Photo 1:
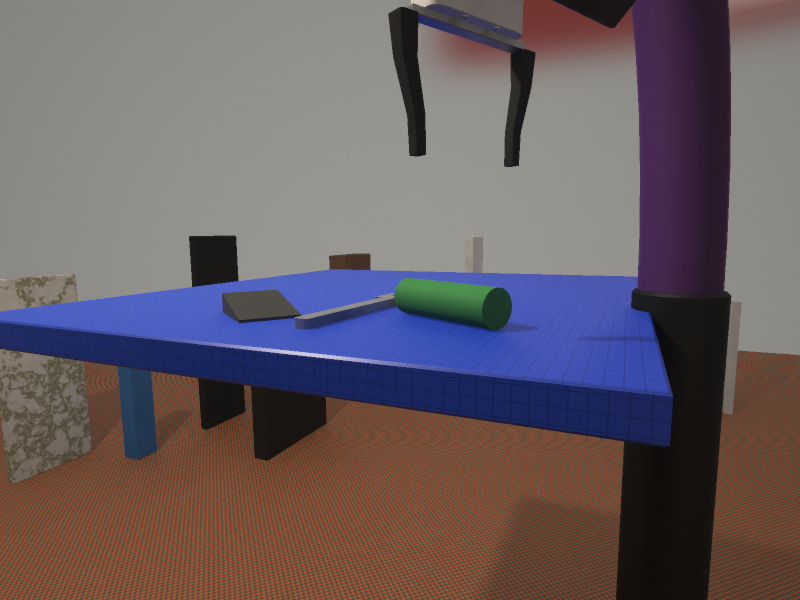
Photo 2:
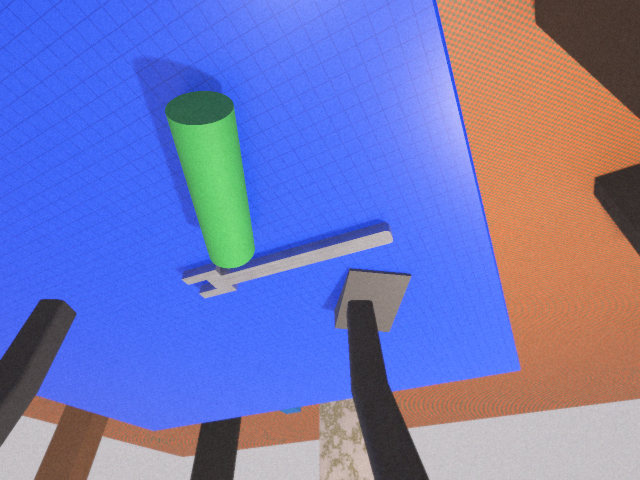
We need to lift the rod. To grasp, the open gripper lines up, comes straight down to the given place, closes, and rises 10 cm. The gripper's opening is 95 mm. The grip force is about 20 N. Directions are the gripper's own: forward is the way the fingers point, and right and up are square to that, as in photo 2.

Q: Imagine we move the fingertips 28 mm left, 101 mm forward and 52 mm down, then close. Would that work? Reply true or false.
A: false

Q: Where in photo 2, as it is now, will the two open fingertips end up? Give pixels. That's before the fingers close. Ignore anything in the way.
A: [139, 209] and [289, 210]

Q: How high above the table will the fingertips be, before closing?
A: 36 mm
